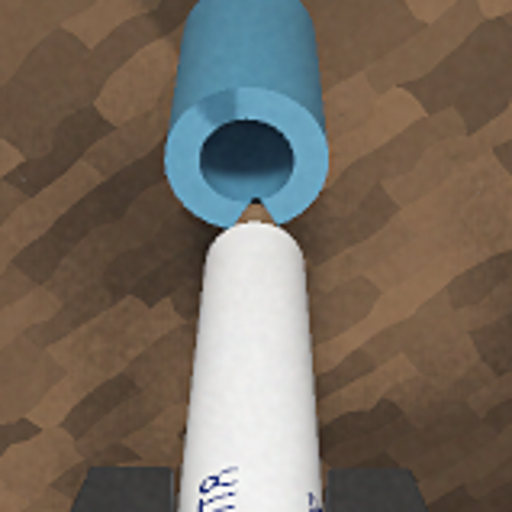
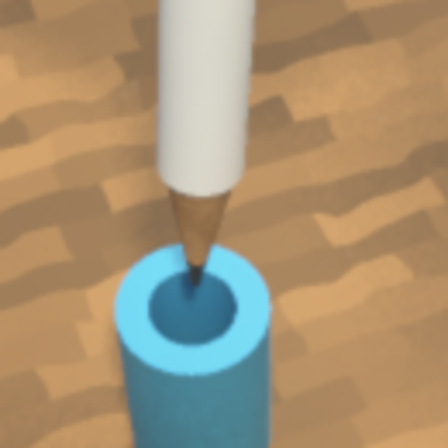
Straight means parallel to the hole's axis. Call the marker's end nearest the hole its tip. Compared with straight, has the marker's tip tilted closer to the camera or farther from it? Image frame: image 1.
Farther from the camera.

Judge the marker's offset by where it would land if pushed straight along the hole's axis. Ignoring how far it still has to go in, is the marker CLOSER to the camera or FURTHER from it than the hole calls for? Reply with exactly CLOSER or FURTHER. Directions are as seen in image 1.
FURTHER

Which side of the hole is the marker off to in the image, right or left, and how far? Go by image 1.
Right, 1.6 mm
